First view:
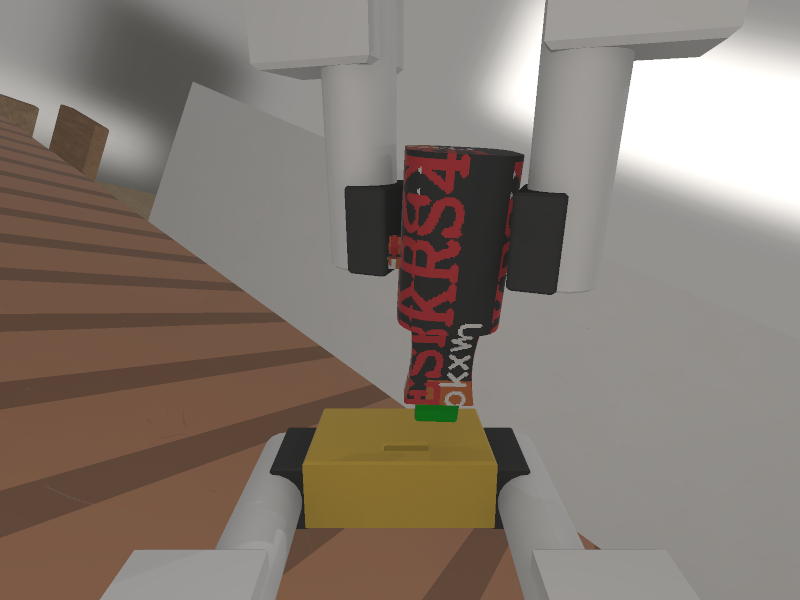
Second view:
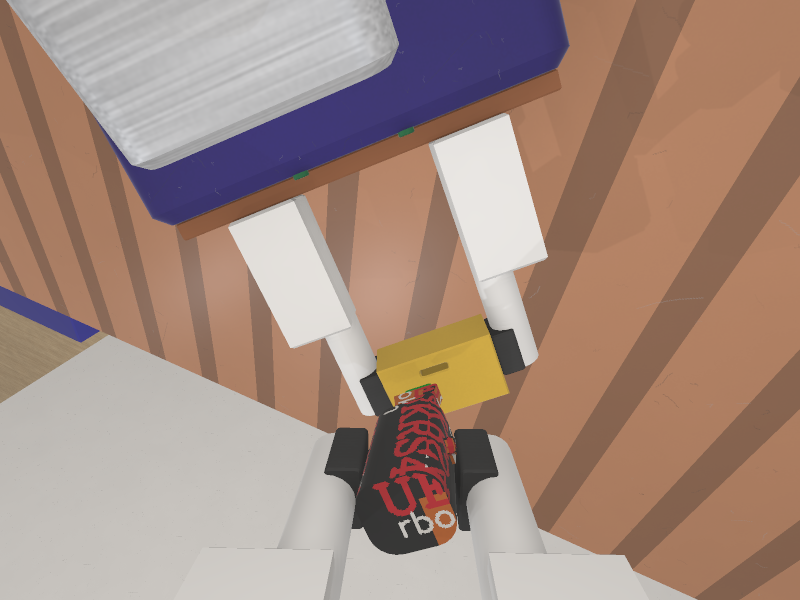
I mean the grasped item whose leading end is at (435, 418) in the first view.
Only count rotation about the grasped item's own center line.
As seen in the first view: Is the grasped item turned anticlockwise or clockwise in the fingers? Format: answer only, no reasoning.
anticlockwise
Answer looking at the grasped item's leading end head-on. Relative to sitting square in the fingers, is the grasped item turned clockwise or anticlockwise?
clockwise
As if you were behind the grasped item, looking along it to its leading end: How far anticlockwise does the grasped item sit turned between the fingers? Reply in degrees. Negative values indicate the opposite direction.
21
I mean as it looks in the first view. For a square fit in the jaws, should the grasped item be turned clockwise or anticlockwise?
clockwise
